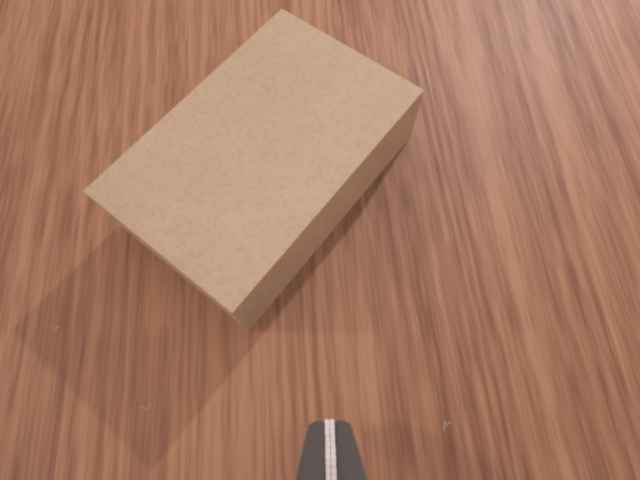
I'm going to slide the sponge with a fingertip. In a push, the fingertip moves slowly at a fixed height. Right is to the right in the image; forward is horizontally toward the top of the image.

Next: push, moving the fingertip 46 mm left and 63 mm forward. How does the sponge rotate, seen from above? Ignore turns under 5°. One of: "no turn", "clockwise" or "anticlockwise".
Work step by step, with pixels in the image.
The push goes from [329, 428] to [190, 221].
In the image, it goes mostly up.
The center of mass is at [266, 160]. Projected to the push's height, it's at [267, 164].
The push's line passes left of the center of mass.
Pushing up, left of the center of mass, turns it clockwise.
Answer: clockwise

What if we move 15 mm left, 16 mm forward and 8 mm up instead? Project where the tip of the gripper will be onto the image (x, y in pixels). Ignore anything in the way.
[276, 365]
